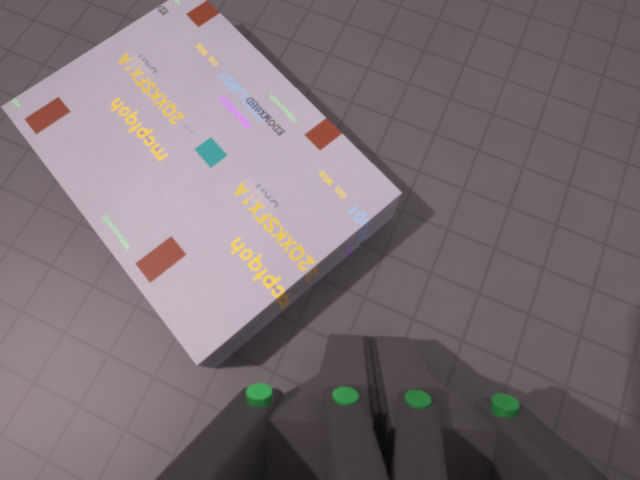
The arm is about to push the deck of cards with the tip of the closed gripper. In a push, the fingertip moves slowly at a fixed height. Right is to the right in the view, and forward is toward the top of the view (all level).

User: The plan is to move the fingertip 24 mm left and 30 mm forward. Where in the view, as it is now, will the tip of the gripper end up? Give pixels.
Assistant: (269, 255)

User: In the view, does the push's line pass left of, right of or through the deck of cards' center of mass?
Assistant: Through it

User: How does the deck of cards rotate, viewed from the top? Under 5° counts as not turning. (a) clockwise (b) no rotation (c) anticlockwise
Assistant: b
